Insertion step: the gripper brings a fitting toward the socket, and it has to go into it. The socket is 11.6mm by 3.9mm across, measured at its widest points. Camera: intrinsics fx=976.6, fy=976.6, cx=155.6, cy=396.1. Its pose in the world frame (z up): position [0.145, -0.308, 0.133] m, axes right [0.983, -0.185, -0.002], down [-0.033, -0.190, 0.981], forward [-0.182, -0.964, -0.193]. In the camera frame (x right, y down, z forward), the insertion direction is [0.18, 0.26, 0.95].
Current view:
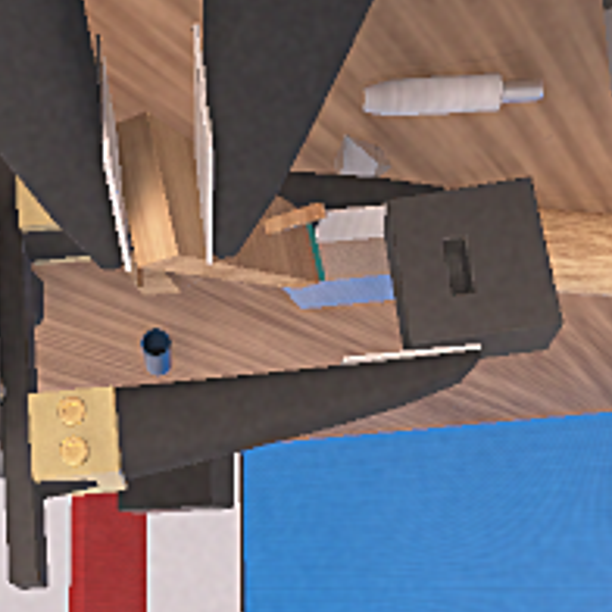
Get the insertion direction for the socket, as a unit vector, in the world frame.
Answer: [0.00, -1.00, 0.07]

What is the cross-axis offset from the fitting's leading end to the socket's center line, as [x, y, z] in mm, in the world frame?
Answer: [27.6, -0.3, -4.7]

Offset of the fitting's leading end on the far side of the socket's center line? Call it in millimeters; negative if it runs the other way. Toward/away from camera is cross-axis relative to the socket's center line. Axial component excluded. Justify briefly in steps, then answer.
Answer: Tip at (314, 256), socket at (459, 264)
Gap along the axis ≈ 19.5 mm
Pushed straight in, it lands at (317, 294)
Its miss has a component of 40.6 px closer to the camera
Scale that way ≈ 4.72 px/mm
Offset = 40.6 / 4.72 = 8.6 mm
So: -8.6

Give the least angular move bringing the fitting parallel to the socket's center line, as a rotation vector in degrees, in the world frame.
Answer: [-16, -1, -15]

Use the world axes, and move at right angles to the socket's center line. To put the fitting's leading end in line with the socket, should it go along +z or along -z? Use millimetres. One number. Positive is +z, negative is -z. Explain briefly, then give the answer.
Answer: Move right ≈ 26.6 mm, along [0.99, 0.01, 0.14]
Move farther from the camera ≈ 8.6 mm, along [0.14, -0.07, -0.99]
z: 26.6 × 0.14 + 8.6 × -0.99 = -4.8 mm
So: -4.8

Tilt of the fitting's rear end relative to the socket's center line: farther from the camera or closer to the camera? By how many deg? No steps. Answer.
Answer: Closer, 18°

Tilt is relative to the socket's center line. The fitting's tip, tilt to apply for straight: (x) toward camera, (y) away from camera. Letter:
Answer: x

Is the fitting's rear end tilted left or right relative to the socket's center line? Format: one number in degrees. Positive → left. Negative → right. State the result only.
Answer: 13

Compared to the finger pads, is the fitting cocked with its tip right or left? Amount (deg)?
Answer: Right, 24°

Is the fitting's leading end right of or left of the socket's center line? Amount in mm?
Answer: Left, 26.6 mm

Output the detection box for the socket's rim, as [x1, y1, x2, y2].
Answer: [444, 236, 474, 293]

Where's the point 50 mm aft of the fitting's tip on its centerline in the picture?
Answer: (210, 215)

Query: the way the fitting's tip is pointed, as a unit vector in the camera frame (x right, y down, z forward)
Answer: [0.43, -0.02, 0.90]

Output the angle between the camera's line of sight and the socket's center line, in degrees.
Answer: 23°

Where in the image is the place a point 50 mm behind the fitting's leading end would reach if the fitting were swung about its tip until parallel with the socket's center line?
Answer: (303, 106)

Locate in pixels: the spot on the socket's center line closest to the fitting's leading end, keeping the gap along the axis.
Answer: (471, 222)

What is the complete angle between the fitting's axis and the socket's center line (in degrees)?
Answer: 22°
